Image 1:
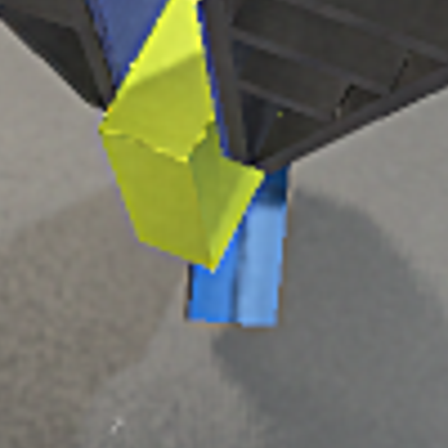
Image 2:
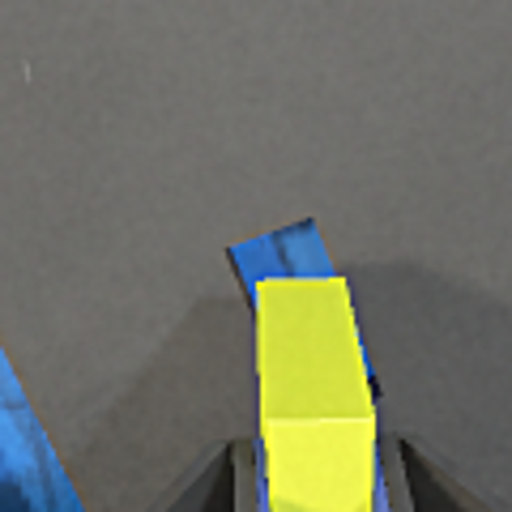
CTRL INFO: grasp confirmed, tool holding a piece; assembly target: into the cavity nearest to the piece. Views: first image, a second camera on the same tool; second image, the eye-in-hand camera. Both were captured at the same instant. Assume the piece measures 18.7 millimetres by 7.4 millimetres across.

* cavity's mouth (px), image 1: [238, 224]
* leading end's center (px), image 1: [222, 166]
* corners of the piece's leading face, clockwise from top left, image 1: [230, 67], [305, 95], [215, 272], [139, 241]
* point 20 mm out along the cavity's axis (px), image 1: [224, 142]
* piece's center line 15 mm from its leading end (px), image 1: [209, 95]
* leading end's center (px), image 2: [301, 377]
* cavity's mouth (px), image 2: [305, 324]
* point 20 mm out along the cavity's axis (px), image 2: [320, 428]
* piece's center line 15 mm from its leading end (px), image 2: [312, 465]
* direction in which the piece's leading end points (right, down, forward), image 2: [-0.01, -0.38, 0.93]
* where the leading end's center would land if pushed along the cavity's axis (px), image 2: [294, 318]
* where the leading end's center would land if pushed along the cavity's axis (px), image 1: [231, 214]

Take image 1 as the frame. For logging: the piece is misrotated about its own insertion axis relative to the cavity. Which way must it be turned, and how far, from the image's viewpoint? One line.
counterclockwise 20 degrees

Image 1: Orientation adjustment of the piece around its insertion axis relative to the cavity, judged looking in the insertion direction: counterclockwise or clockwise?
counterclockwise

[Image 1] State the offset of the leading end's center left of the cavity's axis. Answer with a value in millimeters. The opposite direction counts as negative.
+0.5

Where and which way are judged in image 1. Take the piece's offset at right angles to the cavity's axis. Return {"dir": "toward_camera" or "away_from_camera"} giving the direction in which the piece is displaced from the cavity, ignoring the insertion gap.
{"dir": "away_from_camera"}

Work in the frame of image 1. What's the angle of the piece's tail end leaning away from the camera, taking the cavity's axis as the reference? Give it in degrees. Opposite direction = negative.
0
